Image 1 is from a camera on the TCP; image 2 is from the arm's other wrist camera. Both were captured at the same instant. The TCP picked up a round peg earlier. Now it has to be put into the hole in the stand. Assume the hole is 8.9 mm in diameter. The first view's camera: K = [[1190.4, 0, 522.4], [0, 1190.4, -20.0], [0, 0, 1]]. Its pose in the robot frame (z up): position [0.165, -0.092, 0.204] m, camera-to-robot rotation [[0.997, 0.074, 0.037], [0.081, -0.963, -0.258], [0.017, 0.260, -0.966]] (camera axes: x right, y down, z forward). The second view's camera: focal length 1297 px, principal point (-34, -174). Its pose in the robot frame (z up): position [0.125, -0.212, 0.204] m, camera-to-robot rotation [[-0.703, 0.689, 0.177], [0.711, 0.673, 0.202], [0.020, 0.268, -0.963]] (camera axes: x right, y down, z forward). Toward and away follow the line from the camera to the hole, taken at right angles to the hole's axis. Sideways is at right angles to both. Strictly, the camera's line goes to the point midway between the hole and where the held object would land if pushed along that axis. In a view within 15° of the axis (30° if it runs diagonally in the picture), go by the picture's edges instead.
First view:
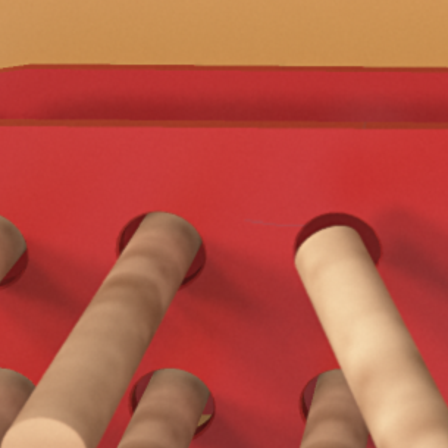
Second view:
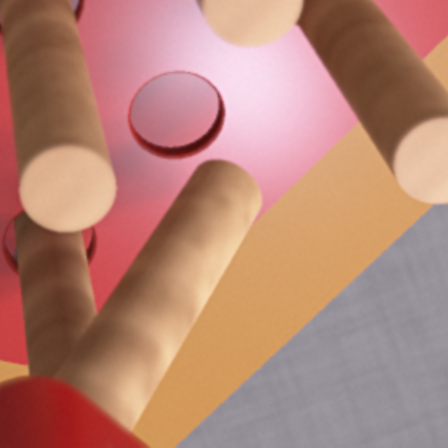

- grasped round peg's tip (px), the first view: (328, 252)
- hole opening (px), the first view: (337, 253)
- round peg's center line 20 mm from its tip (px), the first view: (407, 416)
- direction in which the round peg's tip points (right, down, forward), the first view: [-0.45, -0.53, 0.72]
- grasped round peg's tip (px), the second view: (226, 190)
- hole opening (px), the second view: (176, 115)
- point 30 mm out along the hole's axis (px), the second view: (248, 311)
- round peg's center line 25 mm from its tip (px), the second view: (108, 378)
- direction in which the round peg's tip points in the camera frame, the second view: [0.51, -0.35, 0.78]
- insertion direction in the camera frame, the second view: [-0.02, -0.27, 0.96]
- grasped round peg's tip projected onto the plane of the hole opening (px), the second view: (208, 144)
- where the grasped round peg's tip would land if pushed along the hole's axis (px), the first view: (339, 213)
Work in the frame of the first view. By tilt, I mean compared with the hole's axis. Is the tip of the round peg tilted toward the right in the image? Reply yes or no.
no
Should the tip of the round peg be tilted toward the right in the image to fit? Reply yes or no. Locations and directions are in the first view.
yes
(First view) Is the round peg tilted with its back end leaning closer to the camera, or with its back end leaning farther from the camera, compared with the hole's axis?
farther
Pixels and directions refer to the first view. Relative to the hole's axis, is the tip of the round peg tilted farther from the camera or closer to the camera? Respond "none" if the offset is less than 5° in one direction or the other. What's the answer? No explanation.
closer
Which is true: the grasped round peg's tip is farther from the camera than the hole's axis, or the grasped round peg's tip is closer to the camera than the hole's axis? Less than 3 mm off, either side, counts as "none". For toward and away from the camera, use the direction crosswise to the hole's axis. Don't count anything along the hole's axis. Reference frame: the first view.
closer
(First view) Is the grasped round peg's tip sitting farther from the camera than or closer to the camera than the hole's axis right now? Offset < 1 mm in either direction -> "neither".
closer
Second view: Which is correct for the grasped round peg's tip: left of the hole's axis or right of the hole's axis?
right
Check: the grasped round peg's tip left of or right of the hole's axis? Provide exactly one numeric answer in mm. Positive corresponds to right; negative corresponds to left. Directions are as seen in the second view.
1.8
